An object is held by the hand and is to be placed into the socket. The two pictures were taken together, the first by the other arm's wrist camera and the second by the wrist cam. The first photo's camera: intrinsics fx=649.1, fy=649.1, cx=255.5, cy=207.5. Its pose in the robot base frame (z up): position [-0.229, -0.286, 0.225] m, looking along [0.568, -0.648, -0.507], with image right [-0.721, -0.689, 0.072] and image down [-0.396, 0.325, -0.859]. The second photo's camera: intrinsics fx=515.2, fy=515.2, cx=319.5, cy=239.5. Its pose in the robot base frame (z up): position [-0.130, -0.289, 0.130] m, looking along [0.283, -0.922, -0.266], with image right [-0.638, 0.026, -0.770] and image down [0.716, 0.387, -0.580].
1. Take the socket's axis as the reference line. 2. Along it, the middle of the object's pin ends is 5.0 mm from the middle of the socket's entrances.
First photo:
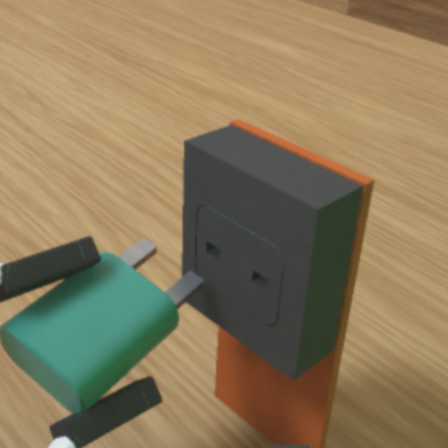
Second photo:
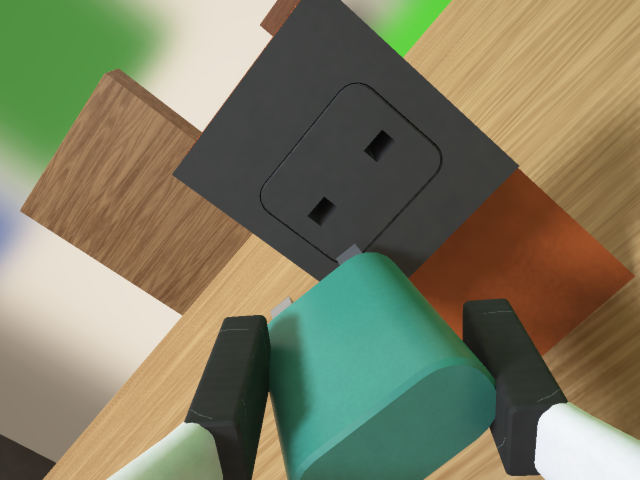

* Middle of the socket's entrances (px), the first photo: (236, 265)
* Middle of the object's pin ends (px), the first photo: (173, 261)
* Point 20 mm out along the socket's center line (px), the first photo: (190, 289)
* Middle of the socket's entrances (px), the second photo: (350, 179)
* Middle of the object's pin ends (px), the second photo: (316, 281)
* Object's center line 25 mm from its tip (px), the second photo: (340, 331)
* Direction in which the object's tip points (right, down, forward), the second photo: [-0.22, -0.36, 0.91]
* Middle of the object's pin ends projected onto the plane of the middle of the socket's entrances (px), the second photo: (316, 273)
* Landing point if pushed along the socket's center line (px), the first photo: (184, 255)
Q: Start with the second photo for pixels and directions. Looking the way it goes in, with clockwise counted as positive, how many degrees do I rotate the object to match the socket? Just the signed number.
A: -14
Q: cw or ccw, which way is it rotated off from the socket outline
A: cw
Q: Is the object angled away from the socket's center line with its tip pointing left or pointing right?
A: Left
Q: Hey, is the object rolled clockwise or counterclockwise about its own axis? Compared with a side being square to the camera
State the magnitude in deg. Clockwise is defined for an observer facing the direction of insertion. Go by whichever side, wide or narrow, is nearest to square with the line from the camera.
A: Counterclockwise, 14°
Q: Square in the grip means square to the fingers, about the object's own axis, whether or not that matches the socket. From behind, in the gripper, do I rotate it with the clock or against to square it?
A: with
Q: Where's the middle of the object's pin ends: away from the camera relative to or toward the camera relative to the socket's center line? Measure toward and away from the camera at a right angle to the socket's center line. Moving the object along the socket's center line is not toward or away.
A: Away
